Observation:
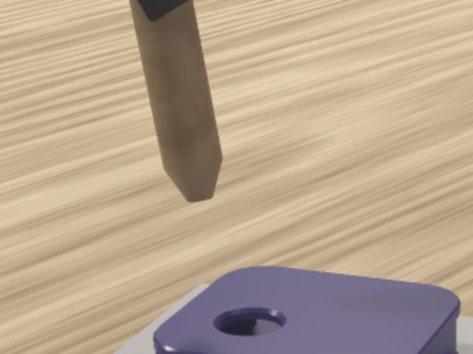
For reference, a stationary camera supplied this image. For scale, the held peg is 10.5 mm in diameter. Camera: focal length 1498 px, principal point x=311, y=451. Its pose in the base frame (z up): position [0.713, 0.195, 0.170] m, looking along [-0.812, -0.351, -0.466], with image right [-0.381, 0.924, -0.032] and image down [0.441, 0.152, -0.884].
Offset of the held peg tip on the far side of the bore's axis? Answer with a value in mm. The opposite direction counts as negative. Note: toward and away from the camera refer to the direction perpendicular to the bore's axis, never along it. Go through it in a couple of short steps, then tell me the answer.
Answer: Bottom at x=200, y=199, bore at x=249, y=321
Gap along the axis ≈ 19.0 mm
Pushed straight in, it lands at x=207, y=300
Its miss has a component of 23.4 px to the far side
Scale that way ≈ 2.15 px/mm
Offset = 23.4 / 2.15 = 10.9 mm
Final answer: +10.9

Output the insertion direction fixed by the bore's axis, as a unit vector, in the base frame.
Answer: [0.00, 0.00, -1.00]

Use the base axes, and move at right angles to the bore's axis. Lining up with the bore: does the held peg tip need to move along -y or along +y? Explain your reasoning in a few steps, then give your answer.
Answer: Move right ≈ 7.3 mm, along [-0.45, 0.89, 0.00]
Move to the far side ≈ -10.9 mm, along [-0.89, -0.45, 0.00]
y: 7.3 × 0.89 + -10.9 × -0.45 = 11.4 mm
Final answer: +y

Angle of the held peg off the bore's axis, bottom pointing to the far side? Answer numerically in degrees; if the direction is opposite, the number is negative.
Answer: -7

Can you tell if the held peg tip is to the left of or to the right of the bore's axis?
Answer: Left

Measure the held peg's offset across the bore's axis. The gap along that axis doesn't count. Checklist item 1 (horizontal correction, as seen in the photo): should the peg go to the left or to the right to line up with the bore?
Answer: Right

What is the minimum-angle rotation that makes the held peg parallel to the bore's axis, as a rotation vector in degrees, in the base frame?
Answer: [-10, 3, 0]

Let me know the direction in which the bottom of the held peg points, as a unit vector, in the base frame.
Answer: [0.06, 0.17, -0.98]

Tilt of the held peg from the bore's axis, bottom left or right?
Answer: Right

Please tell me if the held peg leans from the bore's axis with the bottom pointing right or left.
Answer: Right

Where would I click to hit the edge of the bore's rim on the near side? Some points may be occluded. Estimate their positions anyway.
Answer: x=251, y=334

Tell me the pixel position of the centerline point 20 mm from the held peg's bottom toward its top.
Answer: x=177, y=83

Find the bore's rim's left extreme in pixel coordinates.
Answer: x=217, y=323

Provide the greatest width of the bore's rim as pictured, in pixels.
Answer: 65 px

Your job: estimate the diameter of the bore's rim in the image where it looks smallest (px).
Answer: 25 px

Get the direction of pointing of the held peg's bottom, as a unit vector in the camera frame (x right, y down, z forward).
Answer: [0.17, 0.92, 0.35]
